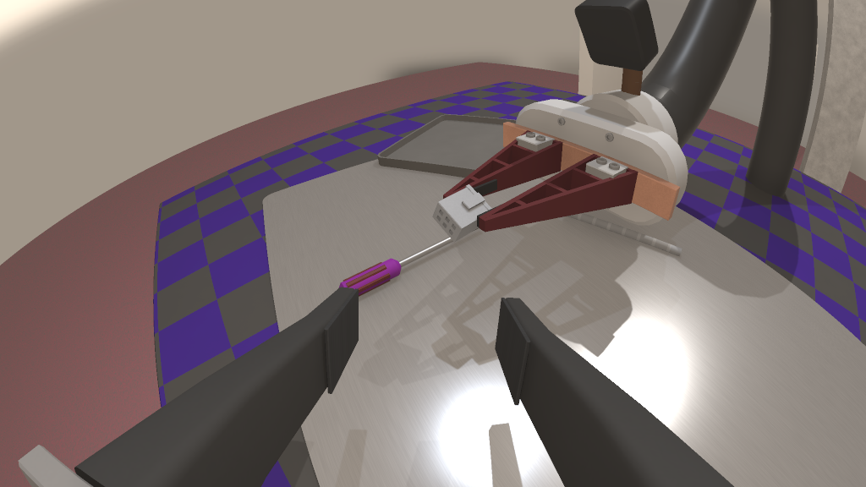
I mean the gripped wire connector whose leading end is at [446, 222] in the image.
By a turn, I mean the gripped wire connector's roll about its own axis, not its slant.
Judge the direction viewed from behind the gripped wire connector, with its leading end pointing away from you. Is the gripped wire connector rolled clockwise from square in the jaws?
no
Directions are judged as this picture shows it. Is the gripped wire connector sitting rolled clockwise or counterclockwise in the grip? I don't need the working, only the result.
clockwise
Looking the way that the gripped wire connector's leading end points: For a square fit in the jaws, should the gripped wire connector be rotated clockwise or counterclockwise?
clockwise
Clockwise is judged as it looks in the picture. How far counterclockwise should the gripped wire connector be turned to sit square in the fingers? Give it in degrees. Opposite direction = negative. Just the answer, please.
28
